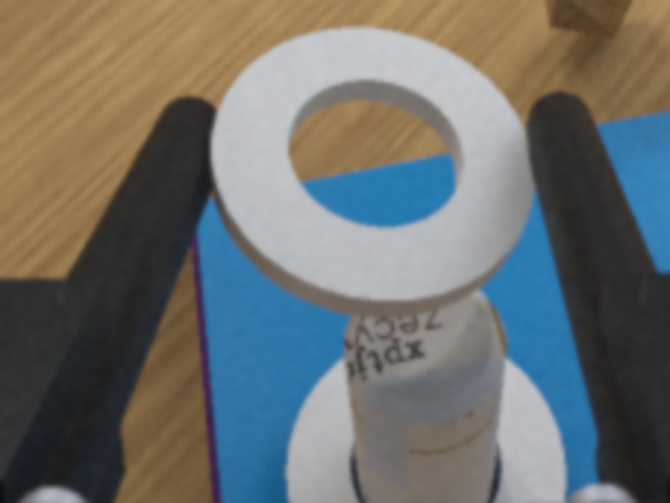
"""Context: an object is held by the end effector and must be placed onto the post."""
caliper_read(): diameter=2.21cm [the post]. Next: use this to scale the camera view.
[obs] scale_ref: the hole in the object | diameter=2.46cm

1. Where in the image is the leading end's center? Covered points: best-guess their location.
(371, 169)
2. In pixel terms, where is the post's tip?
(424, 336)
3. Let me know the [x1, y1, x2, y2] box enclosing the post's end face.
[357, 275, 492, 402]
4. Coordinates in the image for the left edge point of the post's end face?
(357, 339)
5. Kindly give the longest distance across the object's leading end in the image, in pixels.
319 px
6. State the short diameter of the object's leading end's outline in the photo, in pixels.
264 px
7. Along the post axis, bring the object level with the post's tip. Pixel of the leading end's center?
(373, 212)
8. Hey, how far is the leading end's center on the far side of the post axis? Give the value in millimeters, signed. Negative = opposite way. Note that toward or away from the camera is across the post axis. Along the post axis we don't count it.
20
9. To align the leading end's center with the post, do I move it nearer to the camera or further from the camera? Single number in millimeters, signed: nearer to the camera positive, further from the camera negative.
20
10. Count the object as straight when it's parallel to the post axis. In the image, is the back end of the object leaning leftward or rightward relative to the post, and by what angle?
Rightward, 11°
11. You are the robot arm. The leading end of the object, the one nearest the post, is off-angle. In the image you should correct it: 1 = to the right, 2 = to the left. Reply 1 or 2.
1
